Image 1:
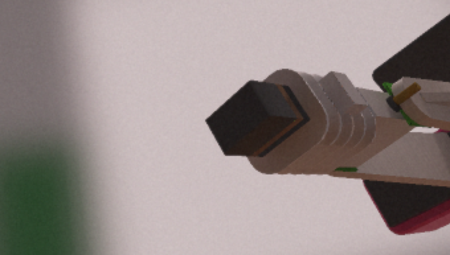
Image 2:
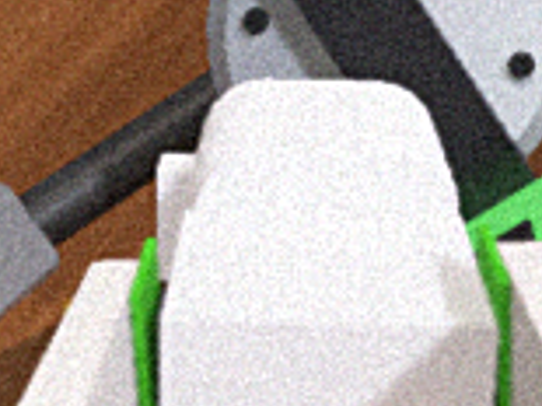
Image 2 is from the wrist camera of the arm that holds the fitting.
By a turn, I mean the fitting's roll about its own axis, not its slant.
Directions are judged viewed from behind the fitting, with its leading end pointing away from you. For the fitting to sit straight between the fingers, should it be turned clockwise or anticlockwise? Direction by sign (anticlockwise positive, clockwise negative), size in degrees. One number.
4
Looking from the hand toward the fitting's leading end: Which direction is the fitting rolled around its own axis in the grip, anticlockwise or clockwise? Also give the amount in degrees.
4 deg clockwise
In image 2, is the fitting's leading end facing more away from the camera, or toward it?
away
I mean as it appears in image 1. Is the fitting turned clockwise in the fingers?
no
